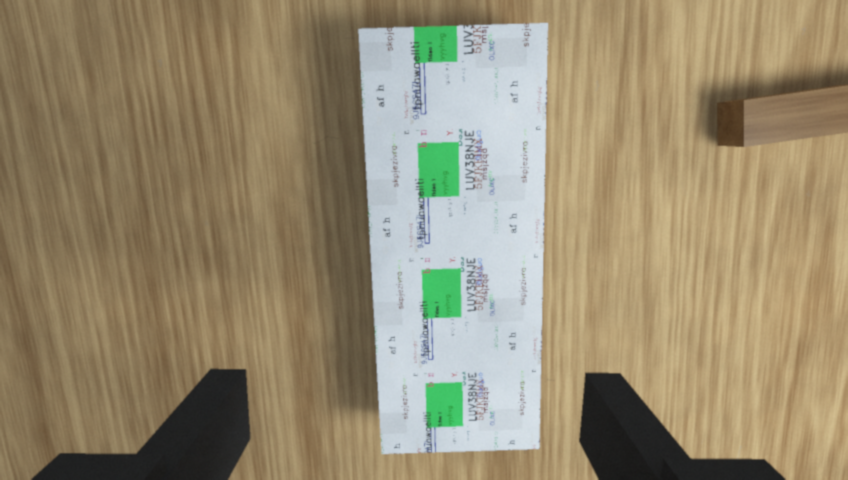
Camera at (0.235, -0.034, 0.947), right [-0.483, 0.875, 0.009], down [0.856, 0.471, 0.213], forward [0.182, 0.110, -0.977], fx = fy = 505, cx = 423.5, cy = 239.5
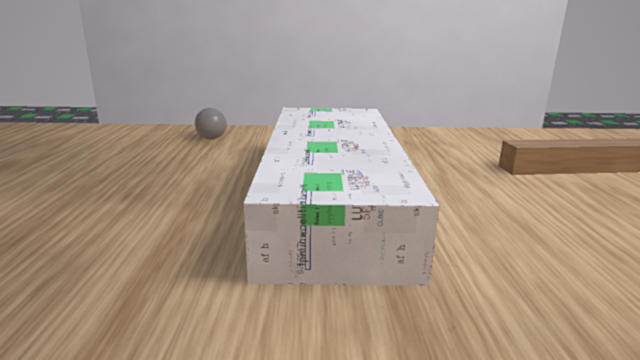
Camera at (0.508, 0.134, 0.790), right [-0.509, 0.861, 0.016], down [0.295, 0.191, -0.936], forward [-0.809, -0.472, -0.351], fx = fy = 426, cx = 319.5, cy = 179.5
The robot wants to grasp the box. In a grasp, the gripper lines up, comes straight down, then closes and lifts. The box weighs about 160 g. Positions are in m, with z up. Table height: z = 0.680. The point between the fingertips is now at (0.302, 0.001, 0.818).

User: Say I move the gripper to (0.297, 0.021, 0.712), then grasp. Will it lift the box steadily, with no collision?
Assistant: Yes

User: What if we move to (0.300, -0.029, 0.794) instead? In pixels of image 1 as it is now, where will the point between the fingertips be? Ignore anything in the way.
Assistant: (336, 320)
